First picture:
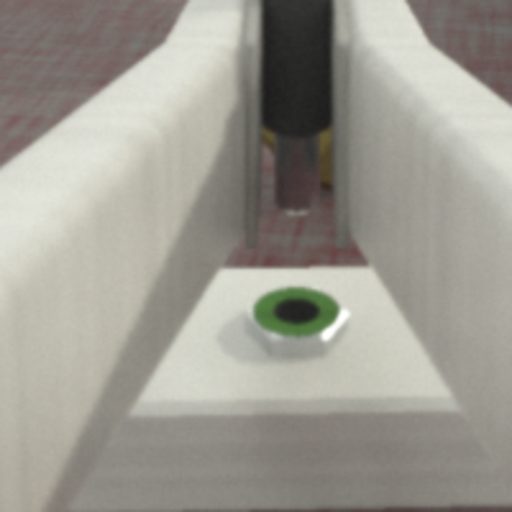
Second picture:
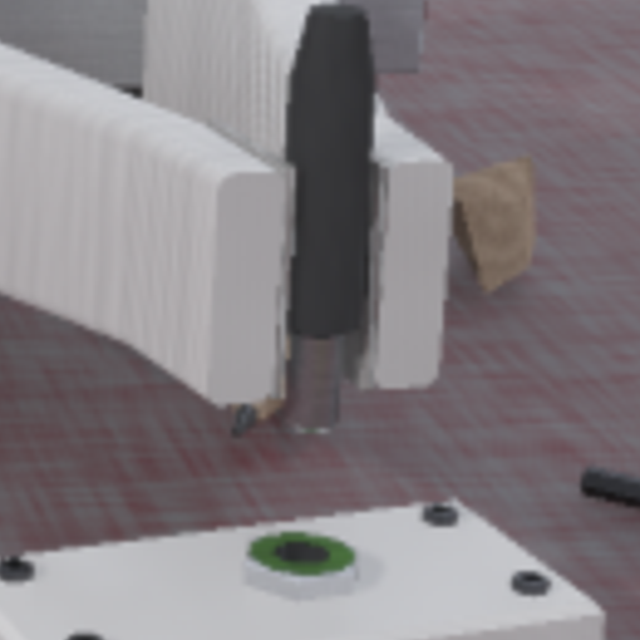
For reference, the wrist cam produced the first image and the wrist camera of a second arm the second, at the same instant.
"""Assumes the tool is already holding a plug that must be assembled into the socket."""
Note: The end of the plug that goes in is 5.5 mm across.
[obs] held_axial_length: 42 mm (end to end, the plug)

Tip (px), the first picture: [296, 207]
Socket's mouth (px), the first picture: [296, 311]
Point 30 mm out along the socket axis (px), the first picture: [296, 80]
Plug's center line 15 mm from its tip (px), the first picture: [296, 90]
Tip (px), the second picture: [310, 426]
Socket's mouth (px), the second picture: [301, 553]
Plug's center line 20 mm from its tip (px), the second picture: [322, 234]
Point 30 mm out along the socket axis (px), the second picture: [320, 270]
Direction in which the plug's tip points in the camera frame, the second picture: [-0.03, 0.95, 0.32]
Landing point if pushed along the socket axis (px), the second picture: [302, 553]
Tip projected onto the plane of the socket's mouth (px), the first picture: [296, 311]
